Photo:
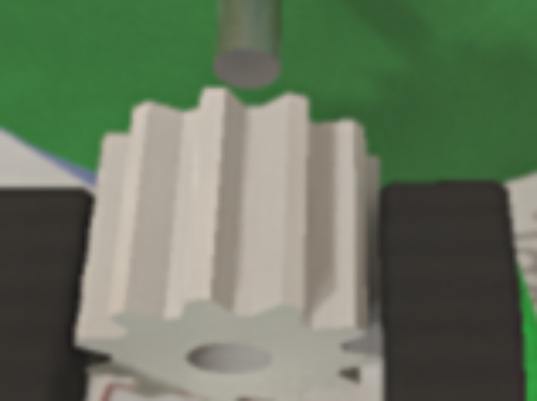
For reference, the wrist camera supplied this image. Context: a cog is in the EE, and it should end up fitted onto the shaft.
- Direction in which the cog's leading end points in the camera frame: [0.00, -0.78, 0.63]
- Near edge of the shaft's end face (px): (248,49)
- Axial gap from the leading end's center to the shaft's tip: 8.0 mm
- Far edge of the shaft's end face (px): (245,88)
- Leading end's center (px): (241,159)
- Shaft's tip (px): (246,69)
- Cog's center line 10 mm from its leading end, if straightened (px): (232,289)
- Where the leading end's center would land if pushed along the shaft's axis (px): (247,70)
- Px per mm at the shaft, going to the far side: 7.8
